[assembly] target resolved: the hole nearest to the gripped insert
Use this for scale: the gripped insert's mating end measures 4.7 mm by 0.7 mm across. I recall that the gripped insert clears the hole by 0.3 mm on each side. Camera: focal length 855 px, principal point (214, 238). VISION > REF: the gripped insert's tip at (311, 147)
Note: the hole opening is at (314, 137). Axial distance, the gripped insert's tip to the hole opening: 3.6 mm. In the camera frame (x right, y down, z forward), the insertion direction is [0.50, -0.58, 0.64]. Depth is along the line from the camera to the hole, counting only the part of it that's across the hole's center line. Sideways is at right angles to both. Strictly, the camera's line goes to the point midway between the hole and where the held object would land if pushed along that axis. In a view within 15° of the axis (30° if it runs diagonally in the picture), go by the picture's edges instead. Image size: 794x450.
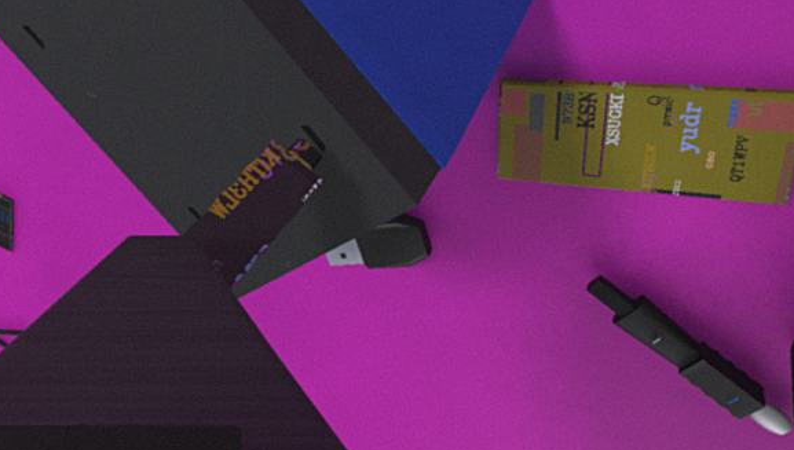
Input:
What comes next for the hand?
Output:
Swing the gripped insert's tail end 7 degrees toward the viewer, pivoting on its tip. Twist it 16 degrees clockwise, as seen from its tail end. Move the gripped insert 0.5 mm to the left and 1.2 mm away from the viewer. Then slide it straight in.
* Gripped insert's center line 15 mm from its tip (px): (255, 208)
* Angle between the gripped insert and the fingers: 35 degrees
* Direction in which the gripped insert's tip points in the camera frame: [0.56, -0.62, 0.55]
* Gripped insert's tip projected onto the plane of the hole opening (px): (321, 135)
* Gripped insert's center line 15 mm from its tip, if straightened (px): (263, 204)
